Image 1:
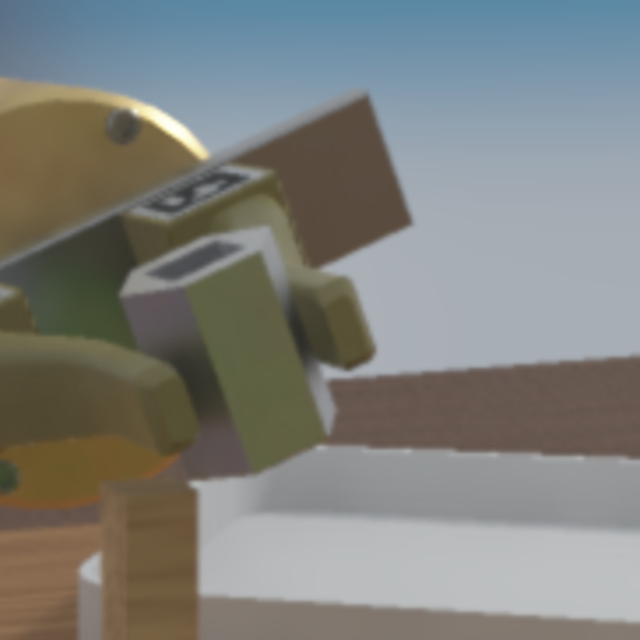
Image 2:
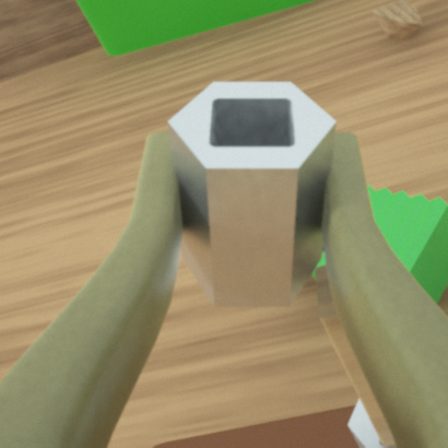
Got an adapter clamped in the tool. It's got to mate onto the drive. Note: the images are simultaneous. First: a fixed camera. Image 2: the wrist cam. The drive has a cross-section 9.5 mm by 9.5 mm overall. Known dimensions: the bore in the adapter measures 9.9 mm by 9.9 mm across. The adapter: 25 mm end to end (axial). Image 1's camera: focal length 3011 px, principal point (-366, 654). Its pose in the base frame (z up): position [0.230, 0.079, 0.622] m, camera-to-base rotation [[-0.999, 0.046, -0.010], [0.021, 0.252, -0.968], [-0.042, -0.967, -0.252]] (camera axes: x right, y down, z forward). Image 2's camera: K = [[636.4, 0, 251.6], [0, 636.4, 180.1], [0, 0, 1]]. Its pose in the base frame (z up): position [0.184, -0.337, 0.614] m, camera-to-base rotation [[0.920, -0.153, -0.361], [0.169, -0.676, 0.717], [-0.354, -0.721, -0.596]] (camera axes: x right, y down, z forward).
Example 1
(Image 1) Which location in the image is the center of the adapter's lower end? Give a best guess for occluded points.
(263, 447)
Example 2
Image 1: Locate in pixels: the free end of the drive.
(149, 486)
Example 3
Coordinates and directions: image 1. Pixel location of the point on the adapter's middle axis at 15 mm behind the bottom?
(221, 334)
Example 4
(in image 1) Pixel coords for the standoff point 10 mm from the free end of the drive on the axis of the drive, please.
(149, 405)
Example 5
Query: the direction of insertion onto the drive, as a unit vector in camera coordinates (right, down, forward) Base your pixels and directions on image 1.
[0.04, 0.97, 0.25]
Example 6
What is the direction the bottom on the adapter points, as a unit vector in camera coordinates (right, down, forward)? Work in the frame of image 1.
[0.39, 0.88, 0.28]
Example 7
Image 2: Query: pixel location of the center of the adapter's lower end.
(252, 259)
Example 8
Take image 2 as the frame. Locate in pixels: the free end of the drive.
(349, 284)
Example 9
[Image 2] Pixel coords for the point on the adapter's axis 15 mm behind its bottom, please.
(252, 182)
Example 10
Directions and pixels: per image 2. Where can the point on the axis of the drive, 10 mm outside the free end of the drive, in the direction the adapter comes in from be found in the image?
(329, 236)
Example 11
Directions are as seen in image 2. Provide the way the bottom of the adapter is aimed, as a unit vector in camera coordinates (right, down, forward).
[0.00, 0.75, 0.66]
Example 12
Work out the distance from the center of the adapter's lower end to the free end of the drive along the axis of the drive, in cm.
0.47
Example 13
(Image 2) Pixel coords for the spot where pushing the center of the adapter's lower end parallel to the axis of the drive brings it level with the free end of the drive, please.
(263, 280)
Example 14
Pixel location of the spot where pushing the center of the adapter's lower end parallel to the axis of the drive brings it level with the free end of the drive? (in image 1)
(262, 485)
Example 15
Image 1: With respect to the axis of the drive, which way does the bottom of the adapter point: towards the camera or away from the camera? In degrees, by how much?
6.7° away
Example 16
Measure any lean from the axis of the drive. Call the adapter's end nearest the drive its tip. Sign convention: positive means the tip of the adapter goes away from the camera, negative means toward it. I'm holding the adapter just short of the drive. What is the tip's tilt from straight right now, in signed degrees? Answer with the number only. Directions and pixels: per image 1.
6.7
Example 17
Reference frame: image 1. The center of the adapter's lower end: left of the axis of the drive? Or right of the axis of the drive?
Right
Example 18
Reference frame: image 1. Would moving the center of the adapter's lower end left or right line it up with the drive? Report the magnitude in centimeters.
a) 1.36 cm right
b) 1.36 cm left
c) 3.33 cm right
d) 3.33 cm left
b
